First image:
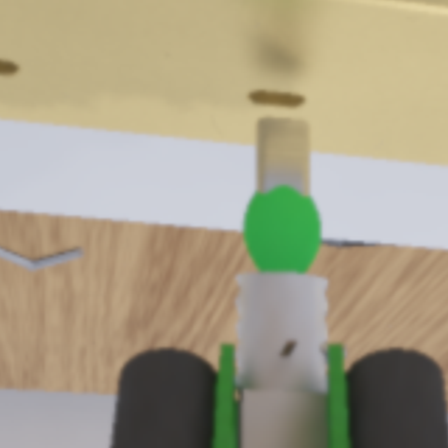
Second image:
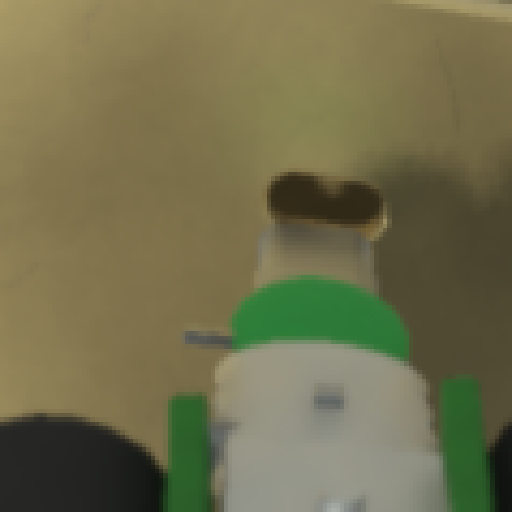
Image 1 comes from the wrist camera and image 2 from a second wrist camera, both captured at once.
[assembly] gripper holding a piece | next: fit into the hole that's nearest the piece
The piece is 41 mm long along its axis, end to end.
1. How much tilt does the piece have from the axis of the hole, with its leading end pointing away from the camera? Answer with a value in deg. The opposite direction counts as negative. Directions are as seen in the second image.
0
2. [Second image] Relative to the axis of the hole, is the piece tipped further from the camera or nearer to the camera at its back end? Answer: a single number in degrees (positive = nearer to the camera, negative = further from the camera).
0
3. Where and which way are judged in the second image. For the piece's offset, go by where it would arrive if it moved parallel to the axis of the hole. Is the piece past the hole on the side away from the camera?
Yes
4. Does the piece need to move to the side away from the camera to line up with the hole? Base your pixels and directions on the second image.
No
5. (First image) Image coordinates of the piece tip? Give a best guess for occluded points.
(282, 123)
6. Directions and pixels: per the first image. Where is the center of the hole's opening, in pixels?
(276, 99)
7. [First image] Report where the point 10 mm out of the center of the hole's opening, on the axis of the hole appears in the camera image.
(276, 186)
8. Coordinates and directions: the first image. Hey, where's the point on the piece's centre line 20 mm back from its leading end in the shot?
(282, 304)
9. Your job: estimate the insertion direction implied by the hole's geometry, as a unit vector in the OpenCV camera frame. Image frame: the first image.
[0.00, -0.98, 0.20]
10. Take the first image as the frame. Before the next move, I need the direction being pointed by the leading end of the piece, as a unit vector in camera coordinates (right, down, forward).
[0.00, -0.98, 0.20]
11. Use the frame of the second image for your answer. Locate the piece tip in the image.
(314, 249)
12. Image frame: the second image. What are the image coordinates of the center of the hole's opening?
(325, 207)
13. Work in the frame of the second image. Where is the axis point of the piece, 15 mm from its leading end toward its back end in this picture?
(320, 363)
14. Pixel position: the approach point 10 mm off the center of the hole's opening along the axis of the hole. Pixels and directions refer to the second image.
(329, 275)
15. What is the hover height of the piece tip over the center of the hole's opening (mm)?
3.3
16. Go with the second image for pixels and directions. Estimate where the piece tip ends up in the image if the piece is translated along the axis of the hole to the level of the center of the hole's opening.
(313, 227)
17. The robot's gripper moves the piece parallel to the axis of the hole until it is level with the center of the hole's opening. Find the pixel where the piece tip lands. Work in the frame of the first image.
(283, 94)
